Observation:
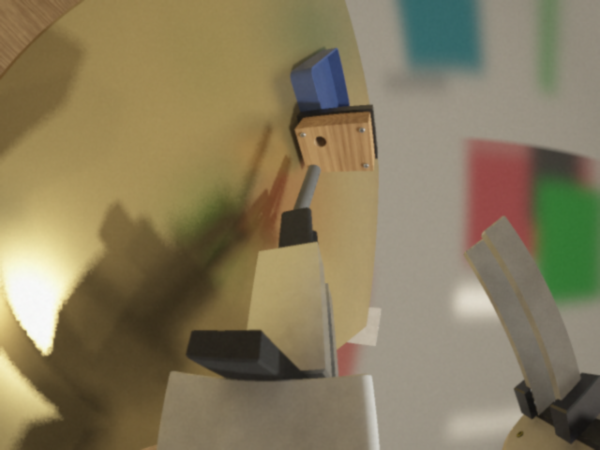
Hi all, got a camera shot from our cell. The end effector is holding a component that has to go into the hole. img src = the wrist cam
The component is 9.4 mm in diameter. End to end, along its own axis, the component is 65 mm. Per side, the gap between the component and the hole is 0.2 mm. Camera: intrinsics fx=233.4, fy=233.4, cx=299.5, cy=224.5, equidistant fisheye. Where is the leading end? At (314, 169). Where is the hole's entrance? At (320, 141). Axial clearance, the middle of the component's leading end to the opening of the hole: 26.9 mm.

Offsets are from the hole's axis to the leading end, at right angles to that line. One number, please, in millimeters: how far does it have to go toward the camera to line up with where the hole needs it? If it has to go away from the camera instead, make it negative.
+7 mm
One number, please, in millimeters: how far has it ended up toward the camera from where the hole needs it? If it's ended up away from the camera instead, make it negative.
-7 mm
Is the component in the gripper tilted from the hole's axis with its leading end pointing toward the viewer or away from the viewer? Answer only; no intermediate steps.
Toward
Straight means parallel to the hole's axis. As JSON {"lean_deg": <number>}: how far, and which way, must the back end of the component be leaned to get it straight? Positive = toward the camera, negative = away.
{"lean_deg": 10.4}
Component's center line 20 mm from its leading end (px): (307, 189)
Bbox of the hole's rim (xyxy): [314, 136, 326, 147]
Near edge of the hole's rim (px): (322, 136)
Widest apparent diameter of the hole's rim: 12 px
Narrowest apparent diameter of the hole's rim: 10 px
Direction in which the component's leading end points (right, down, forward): [0.27, -0.84, 0.47]
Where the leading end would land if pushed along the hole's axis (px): (322, 151)
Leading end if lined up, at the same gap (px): (311, 159)
